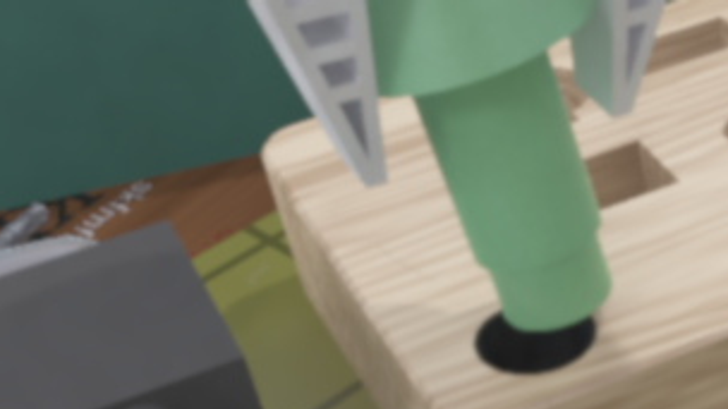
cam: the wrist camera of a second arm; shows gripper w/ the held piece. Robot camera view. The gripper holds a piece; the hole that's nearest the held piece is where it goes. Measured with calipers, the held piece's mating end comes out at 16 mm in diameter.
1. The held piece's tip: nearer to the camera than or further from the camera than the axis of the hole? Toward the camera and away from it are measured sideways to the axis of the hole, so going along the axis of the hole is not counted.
Further

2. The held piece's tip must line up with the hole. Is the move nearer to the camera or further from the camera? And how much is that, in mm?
Nearer, 3.4 mm

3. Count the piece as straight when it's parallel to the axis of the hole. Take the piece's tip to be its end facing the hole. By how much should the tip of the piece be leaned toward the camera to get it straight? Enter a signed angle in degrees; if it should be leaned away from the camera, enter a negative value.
-9.1°

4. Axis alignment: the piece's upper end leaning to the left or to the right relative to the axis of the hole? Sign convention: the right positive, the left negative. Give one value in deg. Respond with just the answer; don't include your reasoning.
-8.8

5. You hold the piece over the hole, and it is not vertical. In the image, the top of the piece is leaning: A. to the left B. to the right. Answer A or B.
A

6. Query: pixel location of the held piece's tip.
[559, 300]

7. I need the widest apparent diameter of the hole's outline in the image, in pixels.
117 px

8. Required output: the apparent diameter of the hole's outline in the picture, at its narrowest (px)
71 px

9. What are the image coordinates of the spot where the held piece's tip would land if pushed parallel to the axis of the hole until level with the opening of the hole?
[562, 317]

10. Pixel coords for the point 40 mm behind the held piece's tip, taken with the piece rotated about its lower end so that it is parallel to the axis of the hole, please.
[513, 29]
